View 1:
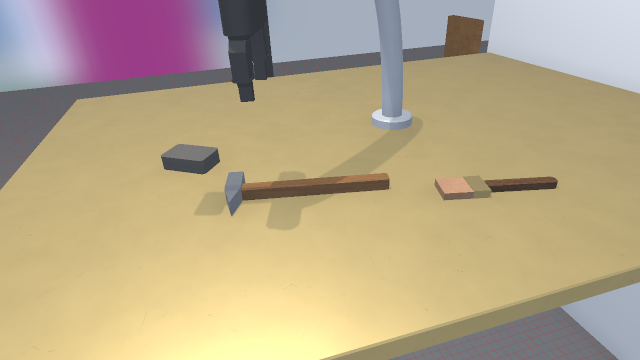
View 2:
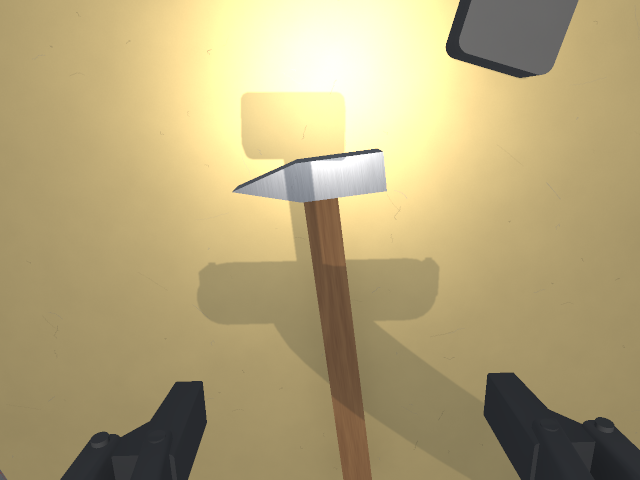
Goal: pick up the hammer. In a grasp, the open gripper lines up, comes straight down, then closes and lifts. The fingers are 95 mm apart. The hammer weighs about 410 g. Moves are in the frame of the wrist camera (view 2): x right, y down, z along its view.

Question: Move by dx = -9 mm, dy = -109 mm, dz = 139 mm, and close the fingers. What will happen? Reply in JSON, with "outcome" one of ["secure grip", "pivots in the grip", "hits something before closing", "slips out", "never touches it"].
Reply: {"outcome": "slips out"}
